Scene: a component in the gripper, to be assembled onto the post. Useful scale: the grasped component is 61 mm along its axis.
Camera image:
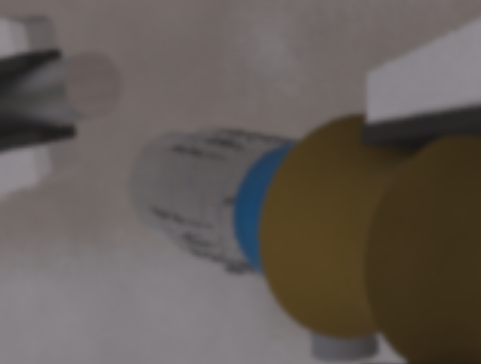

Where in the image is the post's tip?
(93, 84)
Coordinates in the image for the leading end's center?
(174, 183)
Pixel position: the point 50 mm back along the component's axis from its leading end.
(402, 238)
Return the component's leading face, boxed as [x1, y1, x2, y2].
[127, 130, 220, 235]
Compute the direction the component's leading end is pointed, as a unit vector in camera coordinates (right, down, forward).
[-0.37, -0.18, 0.91]
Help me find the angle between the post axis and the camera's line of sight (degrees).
31.1°
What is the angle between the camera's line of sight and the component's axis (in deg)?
28.6°
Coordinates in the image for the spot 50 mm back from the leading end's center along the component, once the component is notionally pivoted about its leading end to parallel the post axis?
(439, 147)
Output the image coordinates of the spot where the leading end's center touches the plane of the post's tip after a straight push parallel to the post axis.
(142, 187)
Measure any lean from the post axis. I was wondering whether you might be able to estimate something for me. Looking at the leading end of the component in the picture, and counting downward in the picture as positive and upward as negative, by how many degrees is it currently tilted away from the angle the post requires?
-9.6°
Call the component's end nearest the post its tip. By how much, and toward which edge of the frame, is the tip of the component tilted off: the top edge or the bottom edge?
9.6° toward the top edge
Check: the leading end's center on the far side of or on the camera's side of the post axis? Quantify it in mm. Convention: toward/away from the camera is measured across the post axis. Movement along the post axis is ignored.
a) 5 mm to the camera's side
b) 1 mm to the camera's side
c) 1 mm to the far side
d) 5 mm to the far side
d
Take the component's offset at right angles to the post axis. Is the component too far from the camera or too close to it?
Too far from the camera, by 5 mm.
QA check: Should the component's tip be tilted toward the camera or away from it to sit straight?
The tip should be tilted 6.8° toward the camera.
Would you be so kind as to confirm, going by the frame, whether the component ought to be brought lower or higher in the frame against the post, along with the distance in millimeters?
Higher, 15 mm
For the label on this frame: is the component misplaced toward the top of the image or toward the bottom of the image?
Bottom
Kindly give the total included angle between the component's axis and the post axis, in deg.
11.8°
